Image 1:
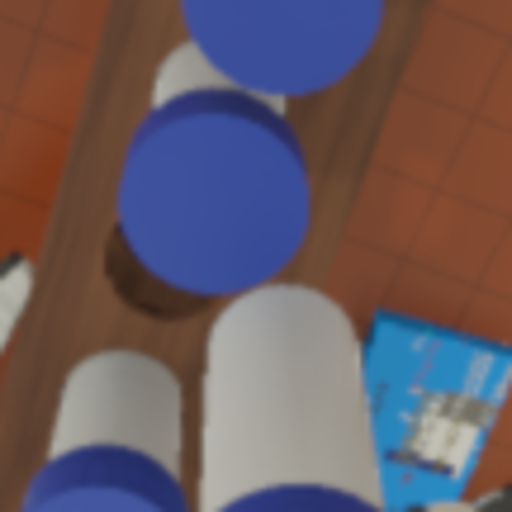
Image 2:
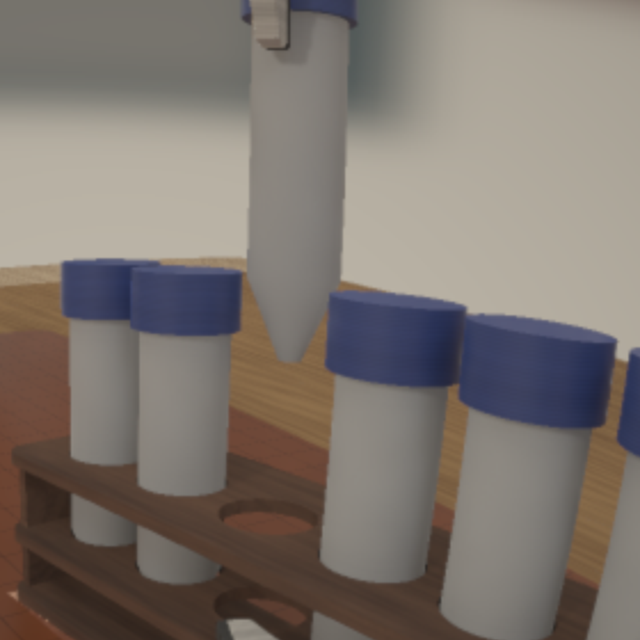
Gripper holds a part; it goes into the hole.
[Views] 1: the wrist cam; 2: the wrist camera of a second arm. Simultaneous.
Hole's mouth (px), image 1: (168, 262)
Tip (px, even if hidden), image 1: (280, 302)
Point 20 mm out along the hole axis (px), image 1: (163, 312)
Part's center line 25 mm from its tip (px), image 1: (284, 379)
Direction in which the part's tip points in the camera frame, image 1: [-0.07, -0.44, 0.89]
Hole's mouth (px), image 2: (268, 515)
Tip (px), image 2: (289, 360)
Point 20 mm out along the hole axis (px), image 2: (274, 419)
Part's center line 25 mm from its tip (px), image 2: (295, 242)
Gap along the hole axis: 28.7 mm
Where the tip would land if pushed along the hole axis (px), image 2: (281, 489)
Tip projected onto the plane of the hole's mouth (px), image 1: (275, 231)

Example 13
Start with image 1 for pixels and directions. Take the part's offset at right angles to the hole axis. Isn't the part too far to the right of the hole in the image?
Yes

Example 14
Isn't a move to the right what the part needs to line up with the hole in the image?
No

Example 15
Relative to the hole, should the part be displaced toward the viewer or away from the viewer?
Away from the viewer
